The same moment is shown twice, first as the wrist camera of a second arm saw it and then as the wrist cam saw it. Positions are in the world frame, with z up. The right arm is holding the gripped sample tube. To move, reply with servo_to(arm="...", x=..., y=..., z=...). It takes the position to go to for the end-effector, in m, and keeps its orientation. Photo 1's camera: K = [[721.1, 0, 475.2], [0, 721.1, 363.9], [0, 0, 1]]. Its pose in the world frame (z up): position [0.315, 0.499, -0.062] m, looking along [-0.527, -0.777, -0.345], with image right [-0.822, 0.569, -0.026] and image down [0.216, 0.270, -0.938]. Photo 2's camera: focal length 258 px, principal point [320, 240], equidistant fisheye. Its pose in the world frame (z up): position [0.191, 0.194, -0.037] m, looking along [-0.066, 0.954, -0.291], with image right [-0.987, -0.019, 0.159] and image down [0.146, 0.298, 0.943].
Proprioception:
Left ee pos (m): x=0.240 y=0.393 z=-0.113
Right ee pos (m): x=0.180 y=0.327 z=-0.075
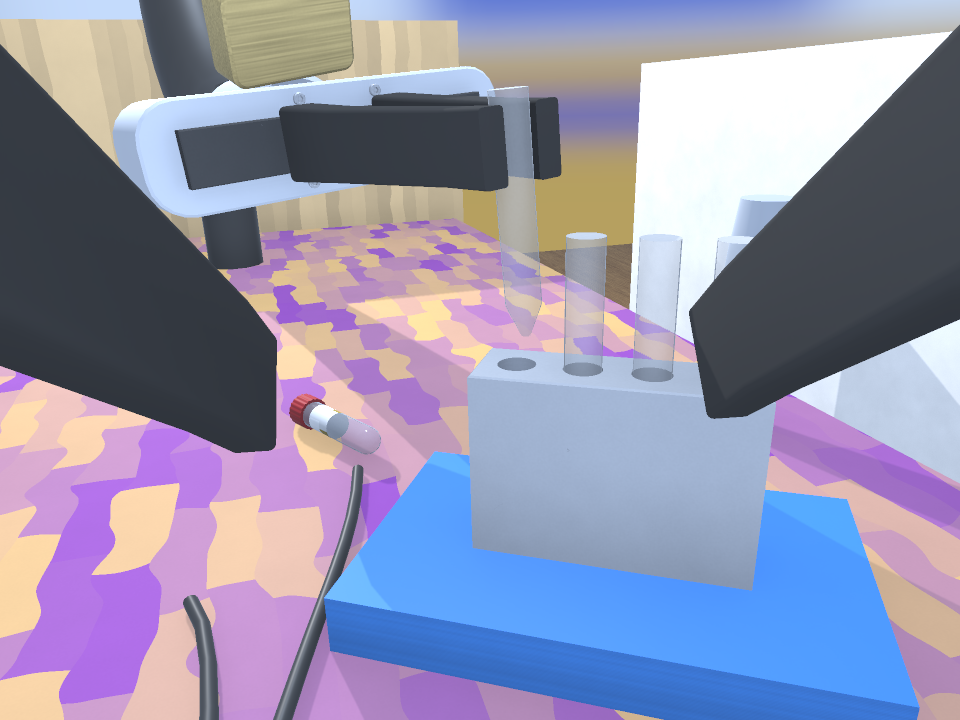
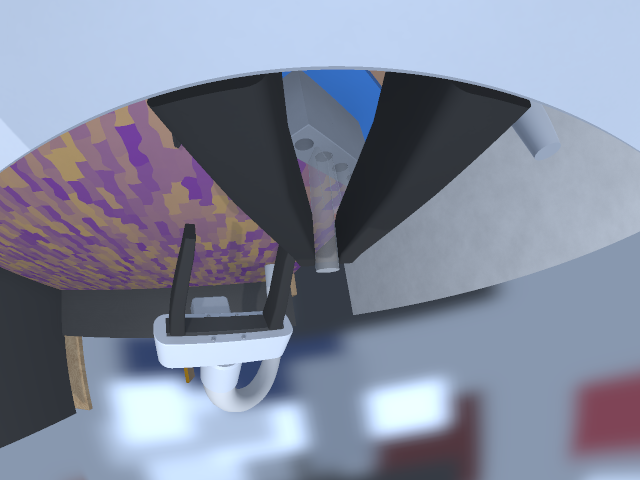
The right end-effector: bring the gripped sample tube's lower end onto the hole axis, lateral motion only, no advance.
servo_to(arm="right", x=0.187, y=0.331, z=-0.075)
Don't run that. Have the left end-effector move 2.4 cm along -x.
servo_to(arm="left", x=0.216, y=0.393, z=-0.113)
